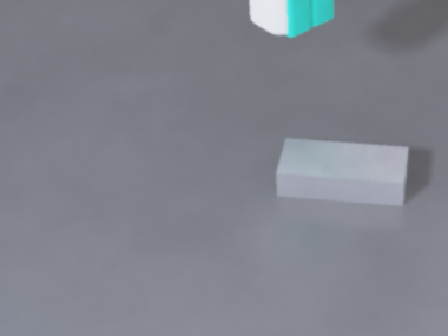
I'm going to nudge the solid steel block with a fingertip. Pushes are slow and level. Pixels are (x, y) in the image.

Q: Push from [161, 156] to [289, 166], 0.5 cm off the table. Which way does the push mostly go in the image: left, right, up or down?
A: right

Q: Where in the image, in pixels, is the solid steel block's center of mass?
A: [343, 171]

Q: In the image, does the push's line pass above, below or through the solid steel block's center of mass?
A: Through it

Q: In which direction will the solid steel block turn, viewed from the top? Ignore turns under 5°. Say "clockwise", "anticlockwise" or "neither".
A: neither
